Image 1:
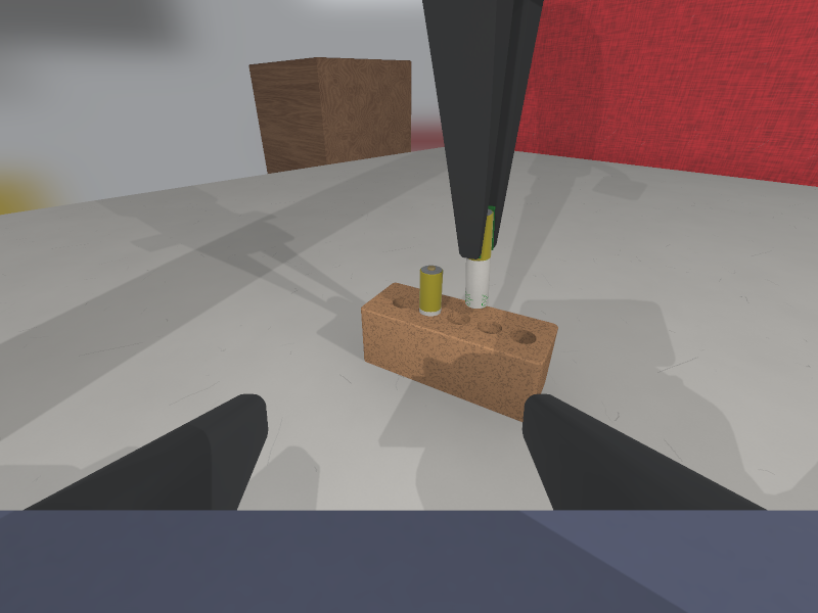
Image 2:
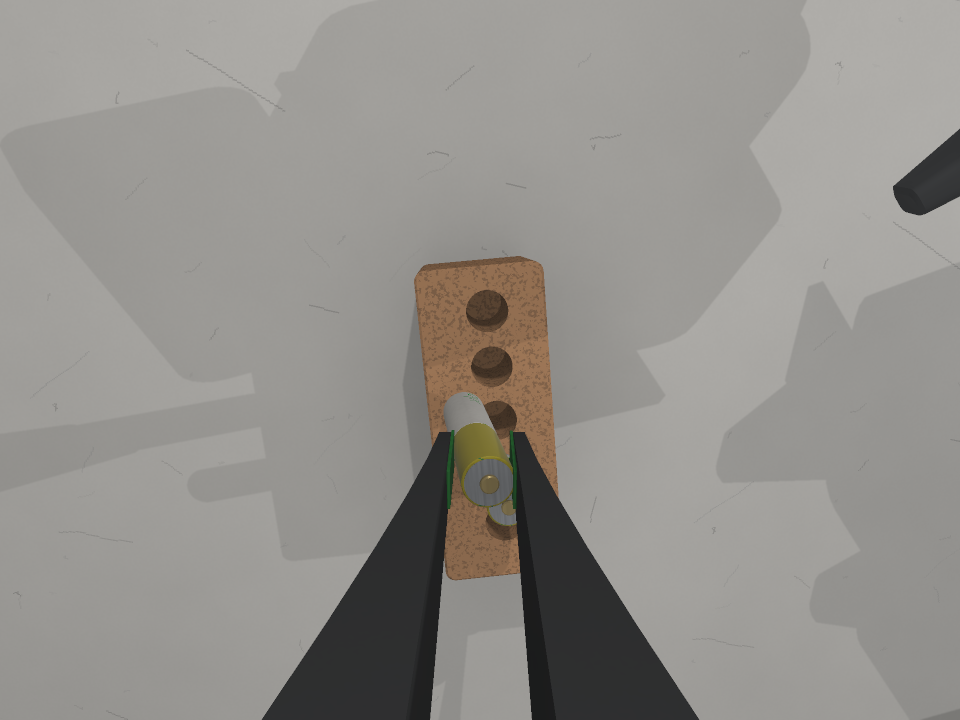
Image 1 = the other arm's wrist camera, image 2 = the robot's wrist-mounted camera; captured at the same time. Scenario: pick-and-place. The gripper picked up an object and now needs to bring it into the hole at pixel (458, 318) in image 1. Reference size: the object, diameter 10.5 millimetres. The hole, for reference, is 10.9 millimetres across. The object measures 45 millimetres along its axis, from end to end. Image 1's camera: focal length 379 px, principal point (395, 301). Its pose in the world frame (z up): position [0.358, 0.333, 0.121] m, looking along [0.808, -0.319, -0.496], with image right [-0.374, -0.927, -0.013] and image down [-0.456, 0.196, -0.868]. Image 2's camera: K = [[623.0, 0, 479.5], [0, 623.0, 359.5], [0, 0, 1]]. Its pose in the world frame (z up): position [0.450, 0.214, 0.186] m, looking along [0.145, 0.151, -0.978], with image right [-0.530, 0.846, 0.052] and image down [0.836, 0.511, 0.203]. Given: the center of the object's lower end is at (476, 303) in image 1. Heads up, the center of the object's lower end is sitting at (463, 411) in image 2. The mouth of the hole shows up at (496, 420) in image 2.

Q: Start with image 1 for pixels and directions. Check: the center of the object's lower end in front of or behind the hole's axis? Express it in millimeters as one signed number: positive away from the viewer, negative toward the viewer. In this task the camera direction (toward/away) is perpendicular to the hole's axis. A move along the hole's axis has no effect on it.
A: 6

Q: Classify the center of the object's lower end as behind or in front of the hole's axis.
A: behind

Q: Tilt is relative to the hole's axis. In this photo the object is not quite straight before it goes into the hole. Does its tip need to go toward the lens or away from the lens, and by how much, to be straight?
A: Toward the lens, 4°

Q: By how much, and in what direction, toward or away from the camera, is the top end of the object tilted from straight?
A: 4° toward the camera

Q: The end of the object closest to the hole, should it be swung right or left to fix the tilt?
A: It should be swung left.
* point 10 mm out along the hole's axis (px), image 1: (460, 299)
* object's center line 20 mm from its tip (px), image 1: (478, 264)
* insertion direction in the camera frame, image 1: [0.01, 0.87, 0.50]
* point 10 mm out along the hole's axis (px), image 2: (499, 432)
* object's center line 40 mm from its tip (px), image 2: (485, 474)
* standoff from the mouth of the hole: 5 mm
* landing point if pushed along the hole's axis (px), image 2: (463, 405)
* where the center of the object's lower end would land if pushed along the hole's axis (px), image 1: (475, 312)

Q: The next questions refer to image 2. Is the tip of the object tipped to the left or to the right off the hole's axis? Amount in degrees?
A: left, 4°
